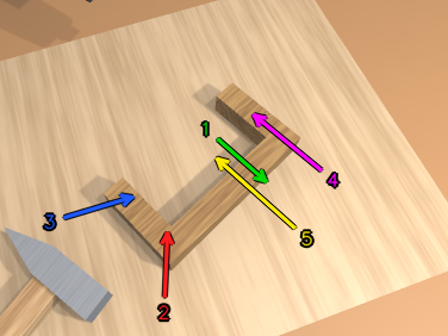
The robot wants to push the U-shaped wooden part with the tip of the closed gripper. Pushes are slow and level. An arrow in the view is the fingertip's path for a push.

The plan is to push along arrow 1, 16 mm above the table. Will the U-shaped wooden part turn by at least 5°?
Yes
